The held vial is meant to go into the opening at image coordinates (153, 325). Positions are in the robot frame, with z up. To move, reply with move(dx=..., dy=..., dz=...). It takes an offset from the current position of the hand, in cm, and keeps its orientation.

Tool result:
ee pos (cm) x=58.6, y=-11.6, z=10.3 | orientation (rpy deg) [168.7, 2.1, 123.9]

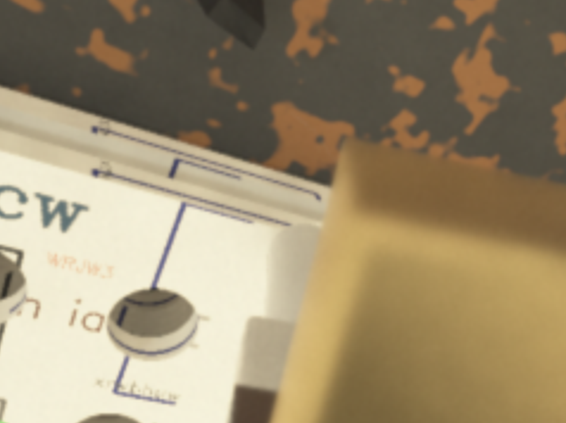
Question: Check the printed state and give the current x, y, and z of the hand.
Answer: x=58.6, y=-11.6, z=10.3

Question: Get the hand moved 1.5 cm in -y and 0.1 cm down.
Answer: move(dx=0.0, dy=-1.5, dz=-0.1)
